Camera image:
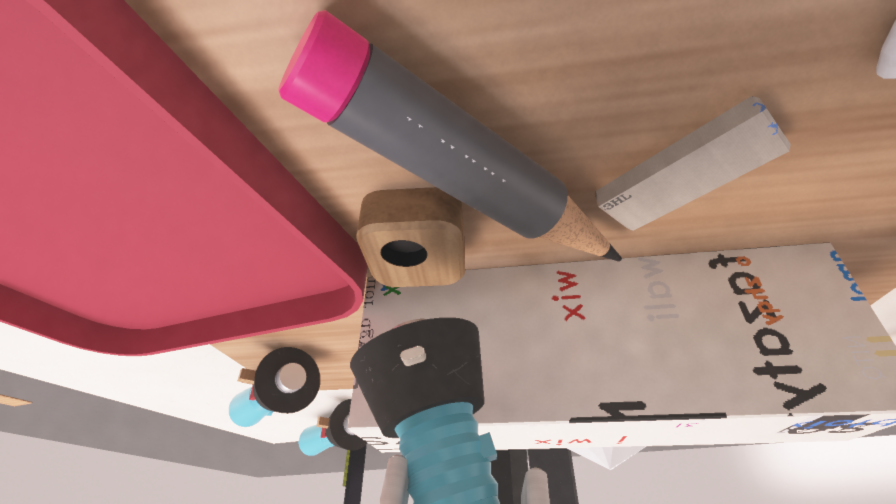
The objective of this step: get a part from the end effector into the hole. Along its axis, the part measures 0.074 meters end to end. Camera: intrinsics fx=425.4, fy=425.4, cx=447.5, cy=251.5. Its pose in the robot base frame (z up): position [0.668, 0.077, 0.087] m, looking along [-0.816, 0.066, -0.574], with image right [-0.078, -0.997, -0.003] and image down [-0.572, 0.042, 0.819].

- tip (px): (411, 331)
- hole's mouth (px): (403, 254)
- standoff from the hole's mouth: 26.4 mm
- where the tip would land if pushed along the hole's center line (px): (415, 249)
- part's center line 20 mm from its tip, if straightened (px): (406, 410)
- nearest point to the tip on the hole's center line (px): (397, 335)

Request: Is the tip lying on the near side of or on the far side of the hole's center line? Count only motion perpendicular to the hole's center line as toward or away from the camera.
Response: near side

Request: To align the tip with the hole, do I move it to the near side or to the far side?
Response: far side

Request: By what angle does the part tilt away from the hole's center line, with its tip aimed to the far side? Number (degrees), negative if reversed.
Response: +2.0

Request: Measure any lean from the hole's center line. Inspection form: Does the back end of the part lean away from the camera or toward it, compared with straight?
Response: The back end leans 2.0° toward the camera.

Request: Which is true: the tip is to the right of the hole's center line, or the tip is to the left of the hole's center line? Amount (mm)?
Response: 3.5 mm right

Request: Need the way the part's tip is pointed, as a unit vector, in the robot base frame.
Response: [0.02, 0.29, -0.96]

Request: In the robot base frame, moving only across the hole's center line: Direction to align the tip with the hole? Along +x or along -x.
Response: -x

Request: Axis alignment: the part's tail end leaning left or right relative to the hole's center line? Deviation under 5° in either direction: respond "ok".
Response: right

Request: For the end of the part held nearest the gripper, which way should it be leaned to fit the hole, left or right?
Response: left

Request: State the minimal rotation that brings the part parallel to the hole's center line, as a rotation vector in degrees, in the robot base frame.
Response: [-17, 1, 0]

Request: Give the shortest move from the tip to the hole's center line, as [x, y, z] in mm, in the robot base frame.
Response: [-2.2, 3.9, 0.0]
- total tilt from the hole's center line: 16.7°
